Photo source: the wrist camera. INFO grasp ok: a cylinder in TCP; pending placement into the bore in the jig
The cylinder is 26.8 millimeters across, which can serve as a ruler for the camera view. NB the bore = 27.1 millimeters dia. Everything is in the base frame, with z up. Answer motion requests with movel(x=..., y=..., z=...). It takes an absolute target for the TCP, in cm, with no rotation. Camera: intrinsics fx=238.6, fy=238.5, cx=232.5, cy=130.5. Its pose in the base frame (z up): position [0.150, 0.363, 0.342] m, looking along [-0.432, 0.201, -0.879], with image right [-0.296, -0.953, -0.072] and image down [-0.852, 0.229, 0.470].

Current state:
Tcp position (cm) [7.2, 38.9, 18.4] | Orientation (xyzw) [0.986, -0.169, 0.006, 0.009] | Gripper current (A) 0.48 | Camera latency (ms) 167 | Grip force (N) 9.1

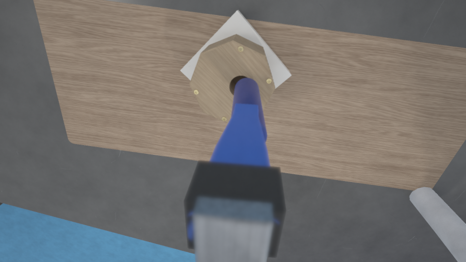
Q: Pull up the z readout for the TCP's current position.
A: 18.4 cm
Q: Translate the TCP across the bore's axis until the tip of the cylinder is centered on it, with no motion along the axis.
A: movel(x=7.3, y=39.6, z=18.4)
